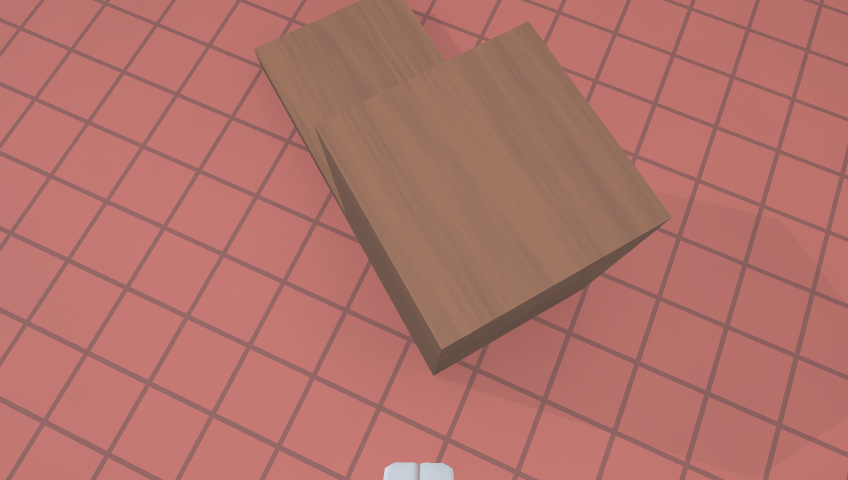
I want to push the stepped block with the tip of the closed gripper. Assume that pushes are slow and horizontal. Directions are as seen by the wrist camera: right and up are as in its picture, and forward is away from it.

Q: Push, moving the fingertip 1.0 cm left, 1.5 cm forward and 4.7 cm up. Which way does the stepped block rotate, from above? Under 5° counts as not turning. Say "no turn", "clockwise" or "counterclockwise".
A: no turn

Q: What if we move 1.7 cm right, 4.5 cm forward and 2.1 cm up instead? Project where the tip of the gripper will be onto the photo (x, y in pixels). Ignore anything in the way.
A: (479, 332)

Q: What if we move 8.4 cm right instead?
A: (829, 472)

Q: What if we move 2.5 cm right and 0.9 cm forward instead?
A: (530, 455)
